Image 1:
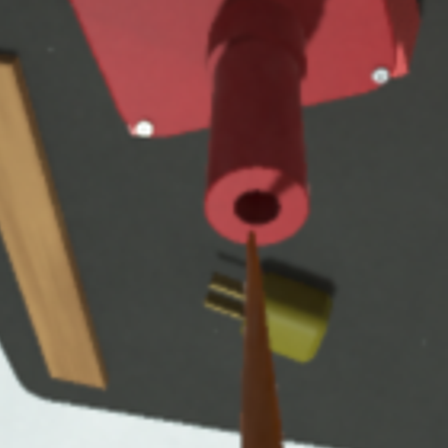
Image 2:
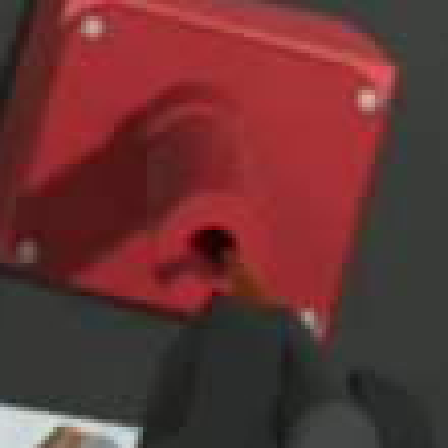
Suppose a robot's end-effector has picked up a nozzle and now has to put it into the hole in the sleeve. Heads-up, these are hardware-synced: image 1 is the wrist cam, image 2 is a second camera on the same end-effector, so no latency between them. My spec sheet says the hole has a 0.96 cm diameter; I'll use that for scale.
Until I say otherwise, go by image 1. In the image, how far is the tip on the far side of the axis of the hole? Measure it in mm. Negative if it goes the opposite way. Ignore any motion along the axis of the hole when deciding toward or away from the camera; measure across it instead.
3
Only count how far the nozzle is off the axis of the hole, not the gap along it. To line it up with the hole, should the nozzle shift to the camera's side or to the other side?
the camera's side
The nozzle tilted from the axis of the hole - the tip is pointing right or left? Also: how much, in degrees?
Left, 2°
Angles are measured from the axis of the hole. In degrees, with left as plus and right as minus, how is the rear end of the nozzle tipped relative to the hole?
-2°
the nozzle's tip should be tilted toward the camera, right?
no
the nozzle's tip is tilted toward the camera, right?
yes
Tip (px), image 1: x=251, y=233
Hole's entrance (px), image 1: x=257, y=207
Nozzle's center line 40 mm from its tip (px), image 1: x=260, y=426
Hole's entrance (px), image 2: x=211, y=253
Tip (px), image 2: x=227, y=253
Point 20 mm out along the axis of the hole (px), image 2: x=220, y=307
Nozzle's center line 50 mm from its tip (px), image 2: x=277, y=350
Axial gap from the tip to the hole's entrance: 4 mm
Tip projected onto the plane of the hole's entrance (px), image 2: x=225, y=242
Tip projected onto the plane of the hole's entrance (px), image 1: x=251, y=218
